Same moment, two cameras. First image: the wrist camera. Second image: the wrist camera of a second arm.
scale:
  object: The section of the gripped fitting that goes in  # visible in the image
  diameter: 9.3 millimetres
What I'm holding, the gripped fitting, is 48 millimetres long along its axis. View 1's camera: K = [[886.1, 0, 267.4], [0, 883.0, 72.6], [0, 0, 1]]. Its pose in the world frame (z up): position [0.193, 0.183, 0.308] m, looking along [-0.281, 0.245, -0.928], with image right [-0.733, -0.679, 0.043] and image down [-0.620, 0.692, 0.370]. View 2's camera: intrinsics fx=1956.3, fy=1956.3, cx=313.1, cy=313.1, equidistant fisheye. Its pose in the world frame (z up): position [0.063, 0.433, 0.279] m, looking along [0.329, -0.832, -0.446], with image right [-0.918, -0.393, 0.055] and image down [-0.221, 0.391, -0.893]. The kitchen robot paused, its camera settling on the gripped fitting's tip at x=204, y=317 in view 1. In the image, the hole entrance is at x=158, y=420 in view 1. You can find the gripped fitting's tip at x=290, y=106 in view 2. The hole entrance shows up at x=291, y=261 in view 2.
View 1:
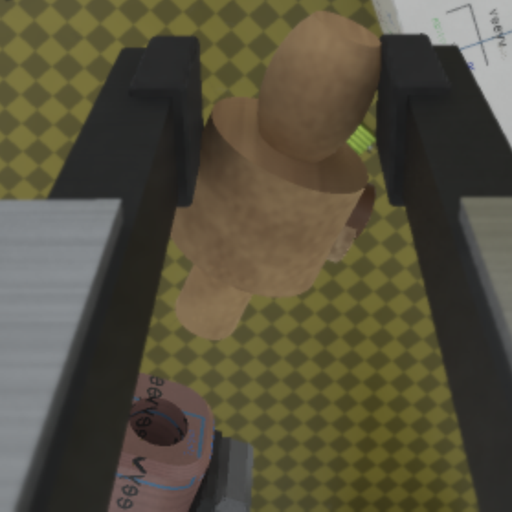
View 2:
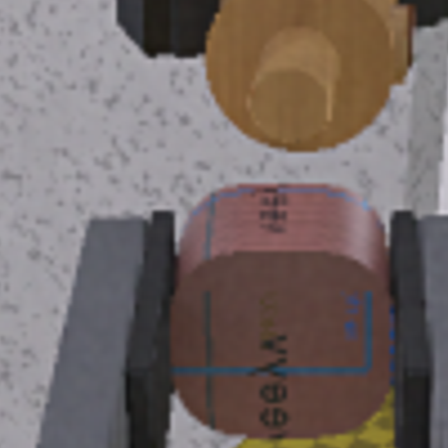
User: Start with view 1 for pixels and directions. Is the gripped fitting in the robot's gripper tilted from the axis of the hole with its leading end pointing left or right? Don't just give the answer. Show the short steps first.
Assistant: Leading end at x=204, y=317
30 mm back along its center line: x=289, y=145
If it were straight, that would be at x=274, y=143
The difference has a component of 14.5 px right
At about 7.61 px/mm, that's 14.5 / 7.61 = 1.9 mm
Its back end leans asin(1.9 / 30) = 4° that way, so its leading end points left
So: Left
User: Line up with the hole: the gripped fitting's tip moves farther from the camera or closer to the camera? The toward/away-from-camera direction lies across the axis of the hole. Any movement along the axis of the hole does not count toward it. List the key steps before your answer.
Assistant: View 1: leading end at x=204, y=317, hole at x=158, y=420
View 2: leading end at x=290, y=106, hole at x=291, y=261
Let g be the gap along the axis, d the offset away from view 1's camera, and s the offset to the right in view 1
s ≈ 0.5 mm
In view 1 it looks 15.0 mm out along the axis: 0.72 g + 0.7 d = 15.0
In view 2 it looks 17.3 mm out along the axis: 0.46 g - 0.88 d + 0.16 s = 17.3
Solving: g = 26.4 mm, d = -5.8 mm
So: Farther
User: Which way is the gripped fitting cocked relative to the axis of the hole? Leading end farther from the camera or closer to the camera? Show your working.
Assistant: If it were straight, the gripped fitting would be seen about 52° from end-on
It's seen about 55° from end-on
Its back end leans 55 - 52 = 3° farther from the camera, so its leading end points closer to the camera
So: Closer
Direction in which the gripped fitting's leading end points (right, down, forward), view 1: [-0.40, 0.85, 0.33]
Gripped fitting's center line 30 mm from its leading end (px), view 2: x=309, y=21
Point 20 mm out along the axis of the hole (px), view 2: x=293, y=178
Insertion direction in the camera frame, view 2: [0.00, 0.48, -0.88]
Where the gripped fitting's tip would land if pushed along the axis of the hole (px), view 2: x=287, y=209
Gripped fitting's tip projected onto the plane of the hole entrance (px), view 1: x=151, y=448
